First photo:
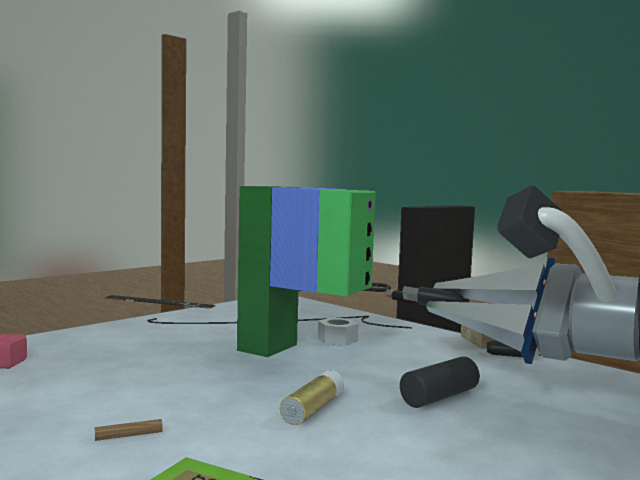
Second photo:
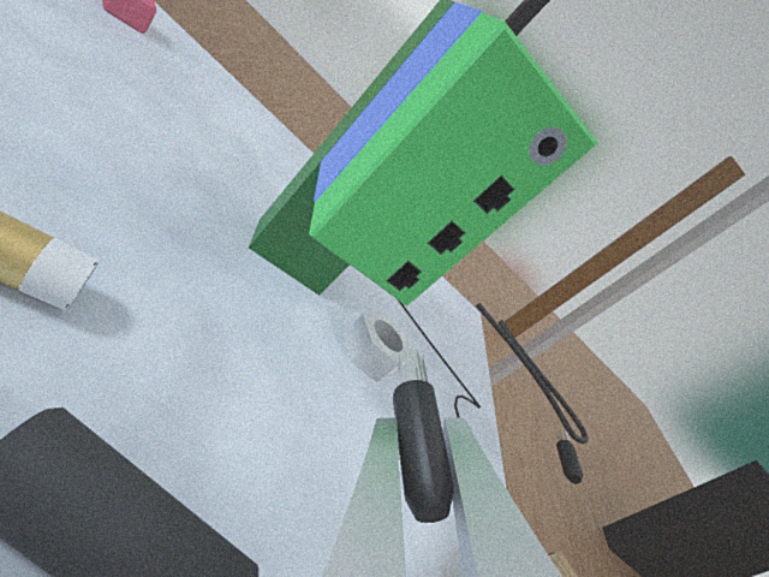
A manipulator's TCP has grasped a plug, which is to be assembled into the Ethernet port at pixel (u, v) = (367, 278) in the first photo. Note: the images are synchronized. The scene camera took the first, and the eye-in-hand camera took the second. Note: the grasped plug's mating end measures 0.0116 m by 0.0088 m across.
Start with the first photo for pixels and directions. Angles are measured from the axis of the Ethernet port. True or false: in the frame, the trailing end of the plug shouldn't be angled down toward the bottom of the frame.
True

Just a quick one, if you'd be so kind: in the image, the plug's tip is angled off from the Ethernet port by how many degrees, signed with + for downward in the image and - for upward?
-2°

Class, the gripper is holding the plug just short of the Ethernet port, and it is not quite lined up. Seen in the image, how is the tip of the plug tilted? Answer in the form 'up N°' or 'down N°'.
up 2°

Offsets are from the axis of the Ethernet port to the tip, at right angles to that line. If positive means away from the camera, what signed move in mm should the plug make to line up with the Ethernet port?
-10.5 mm

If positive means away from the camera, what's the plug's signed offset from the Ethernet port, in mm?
+10.5 mm

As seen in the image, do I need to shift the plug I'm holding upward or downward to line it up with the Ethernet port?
upward

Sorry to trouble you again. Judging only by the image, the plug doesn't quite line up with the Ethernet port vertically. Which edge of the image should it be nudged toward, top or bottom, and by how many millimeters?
Top, 9.0 mm

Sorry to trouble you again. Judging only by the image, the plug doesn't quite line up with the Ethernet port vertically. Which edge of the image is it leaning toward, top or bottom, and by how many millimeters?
Bottom, 9.0 mm

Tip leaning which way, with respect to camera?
Toward the camera.
